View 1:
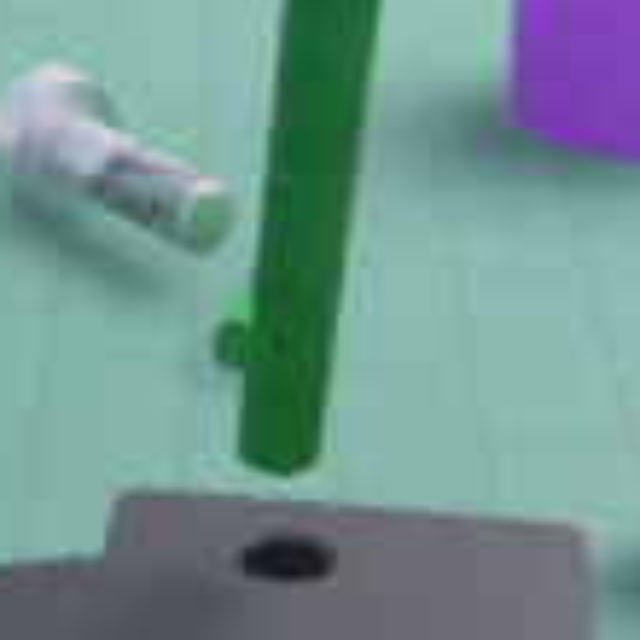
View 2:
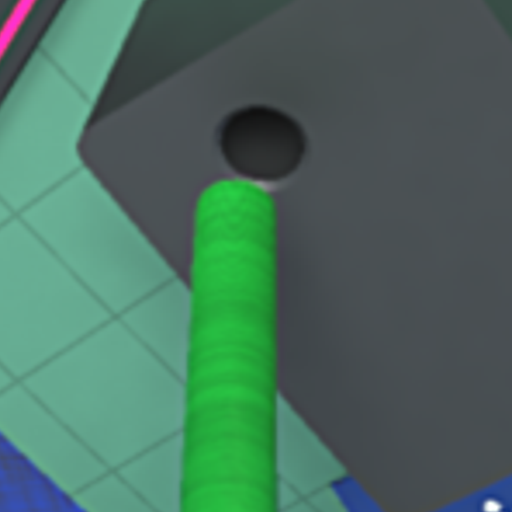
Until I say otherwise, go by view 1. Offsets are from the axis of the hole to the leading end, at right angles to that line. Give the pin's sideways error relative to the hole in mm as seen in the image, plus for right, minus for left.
-1.6 mm
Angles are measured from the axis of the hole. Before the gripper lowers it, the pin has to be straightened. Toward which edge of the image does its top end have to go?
Left
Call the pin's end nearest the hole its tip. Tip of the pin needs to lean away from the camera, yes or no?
No
